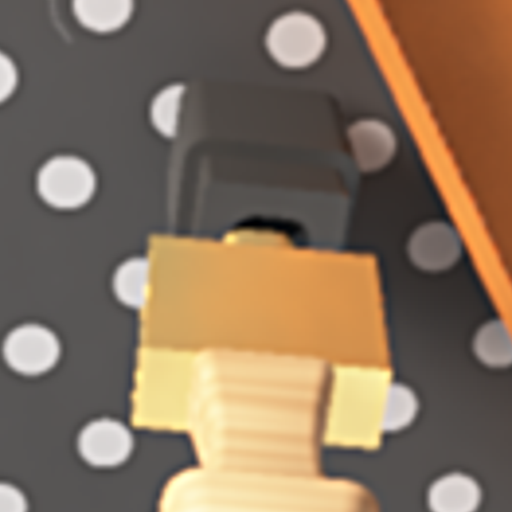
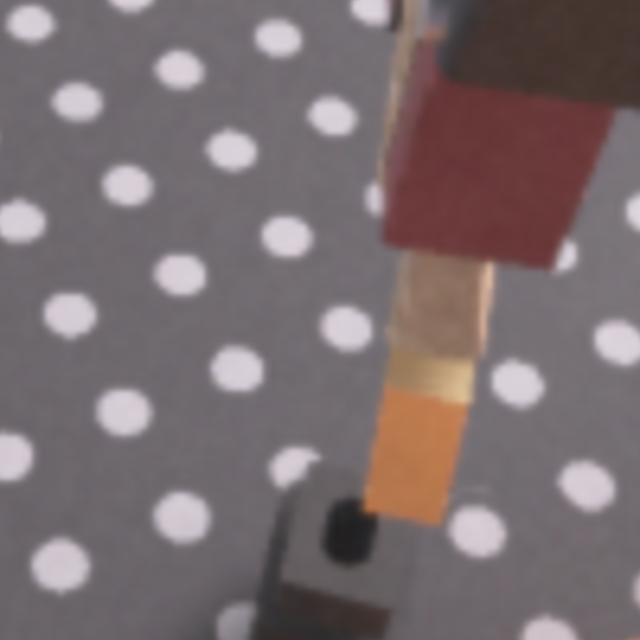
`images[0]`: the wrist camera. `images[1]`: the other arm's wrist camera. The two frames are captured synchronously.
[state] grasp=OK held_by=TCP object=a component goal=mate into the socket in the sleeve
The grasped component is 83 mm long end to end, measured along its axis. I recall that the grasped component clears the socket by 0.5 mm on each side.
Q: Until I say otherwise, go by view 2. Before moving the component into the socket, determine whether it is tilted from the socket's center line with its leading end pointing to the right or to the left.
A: Right

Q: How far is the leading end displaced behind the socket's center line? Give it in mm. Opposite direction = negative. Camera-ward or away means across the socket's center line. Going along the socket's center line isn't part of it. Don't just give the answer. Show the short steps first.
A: View 2: leading end at [408, 465], socket at [349, 532]
View 1: leading end at [258, 251], socket at [270, 240]
Let g be the gap along the axis, d the offset away from view 2's camera, and s the offset to the right in view 2
s ≈ 4.0 mm
In view 2 it looks 8.6 mm out along the axis: 0.52 g + 0.85 d - 0.01 s = 8.6
In view 1 it looks 0.8 mm out along the axis: 0.44 g - 0.33 d - 0.83 s = 0.8
Solving: g = 11.6 mm, d = 3.0 mm
Final answer: 3.0

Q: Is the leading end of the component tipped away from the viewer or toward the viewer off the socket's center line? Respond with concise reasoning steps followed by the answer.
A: If it were straight, the component would be seen about 33° from end-on
It's seen about 36° from end-on
Its tail end leans 36 - 33 = 3° away from the viewer, so its leading end points toward the viewer
Final answer: Toward

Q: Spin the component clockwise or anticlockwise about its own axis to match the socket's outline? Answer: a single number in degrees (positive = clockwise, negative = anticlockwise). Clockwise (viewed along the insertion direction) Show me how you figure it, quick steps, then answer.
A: Across its leading end, its midline runs from [387, 461] to [430, 469]
Matched to the socket, that would run from [387, 460] to [430, 470]
So it's rolled about 1° anticlockwise
Final answer: 1
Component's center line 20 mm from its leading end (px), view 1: [260, 356]
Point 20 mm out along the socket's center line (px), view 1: [285, 329]
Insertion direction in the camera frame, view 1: [-0.07, -0.35, 0.93]
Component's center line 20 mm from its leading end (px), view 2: [431, 349]
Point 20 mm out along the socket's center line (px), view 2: [377, 434]
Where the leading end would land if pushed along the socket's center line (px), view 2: [391, 521]
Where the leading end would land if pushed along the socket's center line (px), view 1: [250, 203]
